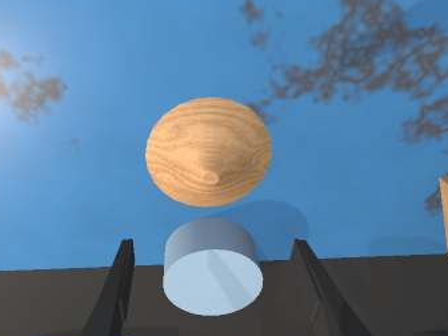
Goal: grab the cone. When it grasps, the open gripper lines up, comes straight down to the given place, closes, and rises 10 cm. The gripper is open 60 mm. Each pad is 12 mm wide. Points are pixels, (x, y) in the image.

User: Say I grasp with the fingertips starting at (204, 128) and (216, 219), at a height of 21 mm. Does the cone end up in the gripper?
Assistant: No
